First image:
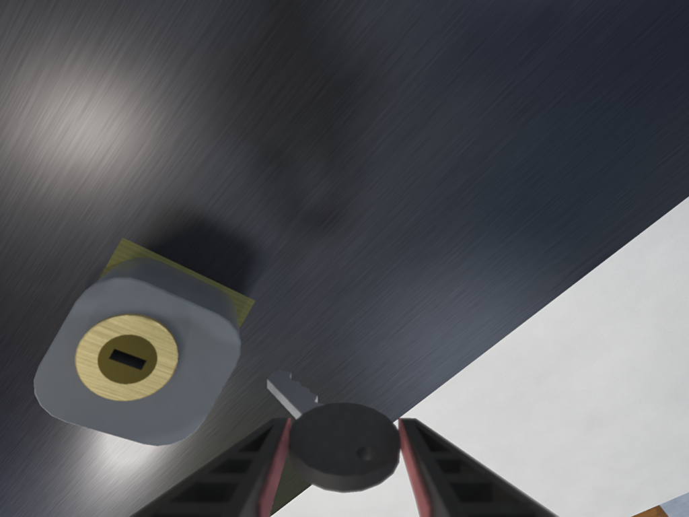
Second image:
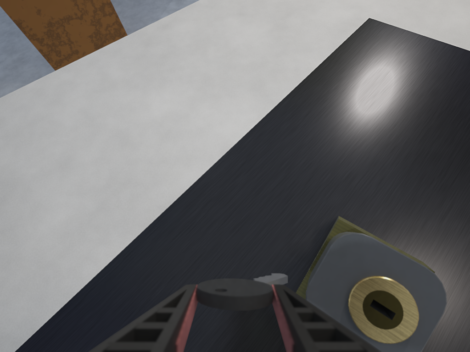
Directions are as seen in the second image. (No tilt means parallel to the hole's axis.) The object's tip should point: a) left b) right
a

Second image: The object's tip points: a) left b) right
b

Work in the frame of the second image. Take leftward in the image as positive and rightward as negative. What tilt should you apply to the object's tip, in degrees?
17.5°

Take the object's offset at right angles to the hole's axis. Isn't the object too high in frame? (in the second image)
Yes

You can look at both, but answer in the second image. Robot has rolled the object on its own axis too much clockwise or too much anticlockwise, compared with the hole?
anticlockwise

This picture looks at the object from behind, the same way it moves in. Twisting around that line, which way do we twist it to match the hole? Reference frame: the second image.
Clockwise.

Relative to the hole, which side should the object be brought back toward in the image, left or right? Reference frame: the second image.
Right
